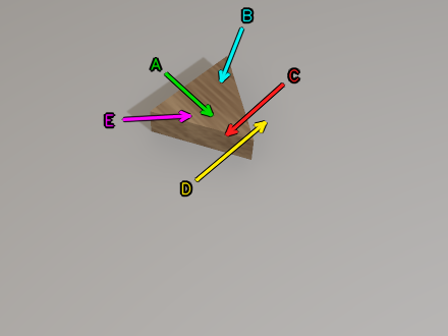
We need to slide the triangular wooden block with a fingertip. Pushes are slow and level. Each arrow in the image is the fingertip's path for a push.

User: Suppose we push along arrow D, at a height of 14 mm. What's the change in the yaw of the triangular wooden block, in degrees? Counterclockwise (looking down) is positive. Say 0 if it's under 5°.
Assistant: 46
